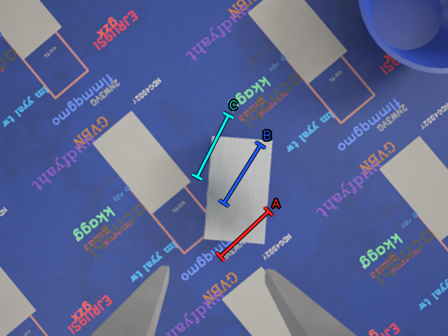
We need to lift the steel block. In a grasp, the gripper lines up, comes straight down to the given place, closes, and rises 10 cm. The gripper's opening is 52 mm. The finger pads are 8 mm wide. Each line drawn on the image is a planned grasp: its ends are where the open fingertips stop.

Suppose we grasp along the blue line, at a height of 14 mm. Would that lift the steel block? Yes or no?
No
